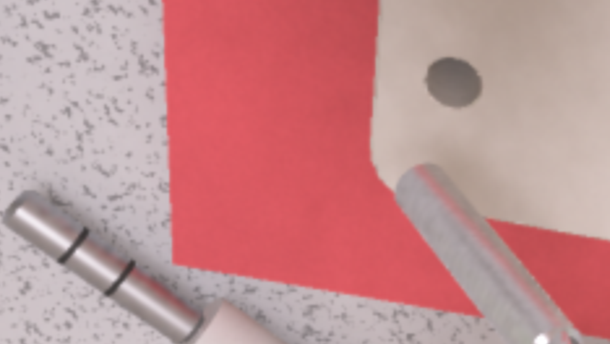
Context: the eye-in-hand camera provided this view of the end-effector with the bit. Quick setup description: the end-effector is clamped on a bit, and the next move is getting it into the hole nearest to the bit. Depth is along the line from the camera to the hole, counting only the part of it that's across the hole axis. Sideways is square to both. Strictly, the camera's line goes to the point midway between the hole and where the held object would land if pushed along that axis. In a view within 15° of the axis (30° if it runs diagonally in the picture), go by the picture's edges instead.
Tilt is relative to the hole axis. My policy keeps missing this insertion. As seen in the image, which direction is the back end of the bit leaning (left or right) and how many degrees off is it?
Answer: Right, 33 degrees

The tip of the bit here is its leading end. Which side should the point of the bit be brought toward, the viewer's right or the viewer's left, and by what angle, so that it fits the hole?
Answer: The viewer's right, 33°
